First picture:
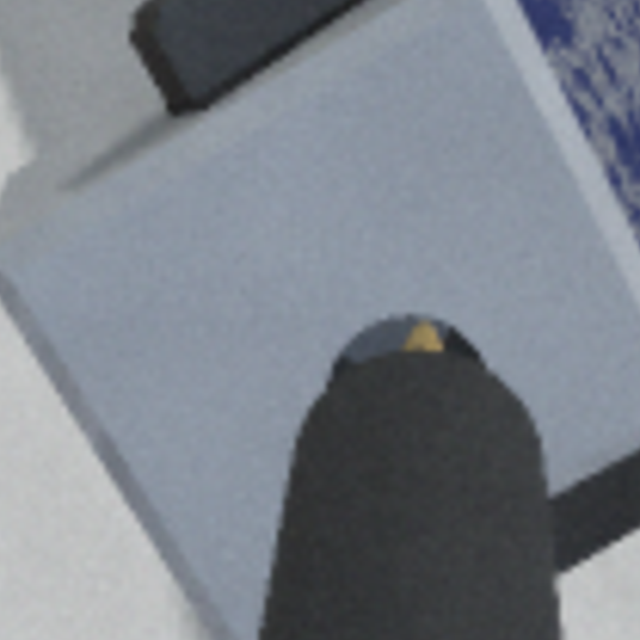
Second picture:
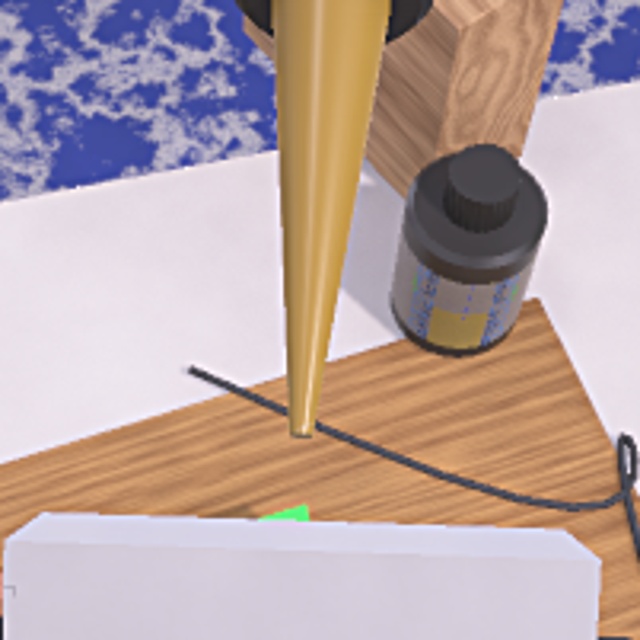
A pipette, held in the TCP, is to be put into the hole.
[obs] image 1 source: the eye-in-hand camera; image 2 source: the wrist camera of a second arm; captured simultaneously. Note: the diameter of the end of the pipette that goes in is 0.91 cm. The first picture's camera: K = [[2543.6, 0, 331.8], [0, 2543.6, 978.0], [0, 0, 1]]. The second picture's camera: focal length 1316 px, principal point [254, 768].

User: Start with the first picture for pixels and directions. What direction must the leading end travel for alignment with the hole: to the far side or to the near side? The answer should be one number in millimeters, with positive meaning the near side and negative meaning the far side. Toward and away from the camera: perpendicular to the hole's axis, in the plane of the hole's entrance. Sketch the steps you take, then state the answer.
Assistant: The first picture: leading end at [423, 335], hole at [408, 397]
The second picture: leading end at [301, 435], hole at [226, 541]
Let g be the gap along the axis, d the offset away from the first picture's camera, and s the offset to the right in the first picture
s ≈ 2.2 mm
In the first picture it looks -4.1 mm out along the axis: 0.27 g + 0.96 d - 0.02 s = -4.1
In the second picture it looks 8.2 mm out along the axis: 1.0 g - 0.03 d + 0.08 s = 8.2
Solving: g = 7.8 mm, d = -6.4 mm
=> -6.4

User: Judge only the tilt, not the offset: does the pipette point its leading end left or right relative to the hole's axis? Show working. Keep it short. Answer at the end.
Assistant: Leading end at [423, 335]
50 mm back along its center line: [414, 563]
If it were straight, that would be at [480, 560]
The difference has a component of 65.5 px left
At about 17.79 px/mm, that's 65.5 / 17.79 = 3.7 mm
Its back end leans asin(3.7 / 50) = 4° that way, so its leading end points right
=> right
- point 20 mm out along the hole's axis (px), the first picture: [425, 475]
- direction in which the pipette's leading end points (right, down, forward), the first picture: [0.04, -0.48, 0.88]
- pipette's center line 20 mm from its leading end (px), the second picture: [319, 172]
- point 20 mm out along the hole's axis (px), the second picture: [234, 285]
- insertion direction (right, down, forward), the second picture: [-0.03, 1.00, 0.09]
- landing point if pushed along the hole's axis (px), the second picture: [297, 540]
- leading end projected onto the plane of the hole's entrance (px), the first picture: [416, 309]

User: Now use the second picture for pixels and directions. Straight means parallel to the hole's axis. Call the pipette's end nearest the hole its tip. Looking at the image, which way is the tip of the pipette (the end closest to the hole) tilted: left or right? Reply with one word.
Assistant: left
